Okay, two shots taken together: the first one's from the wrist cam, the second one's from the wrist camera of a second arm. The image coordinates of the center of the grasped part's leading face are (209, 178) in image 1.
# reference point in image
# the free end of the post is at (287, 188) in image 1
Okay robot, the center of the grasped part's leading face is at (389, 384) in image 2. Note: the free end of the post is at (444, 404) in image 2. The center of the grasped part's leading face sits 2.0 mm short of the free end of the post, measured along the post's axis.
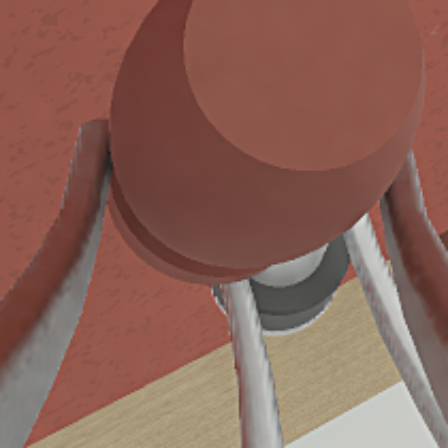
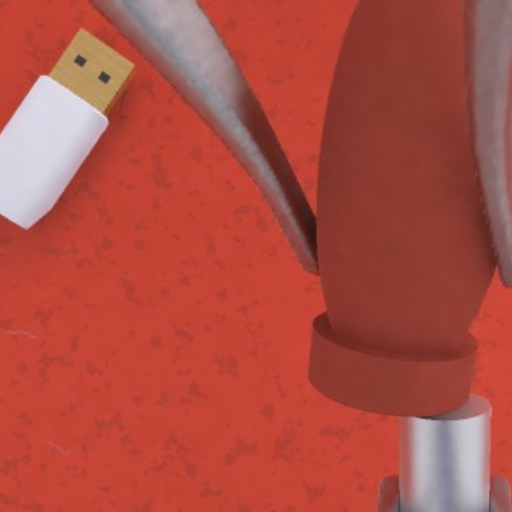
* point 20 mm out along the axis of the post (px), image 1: (293, 152)
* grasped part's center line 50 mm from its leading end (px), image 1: (296, 61)
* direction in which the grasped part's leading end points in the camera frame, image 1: [-0.15, 0.29, 0.94]
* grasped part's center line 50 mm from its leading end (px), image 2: (439, 19)
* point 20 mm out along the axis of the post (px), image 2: (444, 267)
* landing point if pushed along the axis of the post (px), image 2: (389, 397)
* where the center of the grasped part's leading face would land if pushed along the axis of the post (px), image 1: (210, 181)

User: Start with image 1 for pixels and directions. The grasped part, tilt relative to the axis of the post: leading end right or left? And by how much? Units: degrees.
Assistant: left, 9°
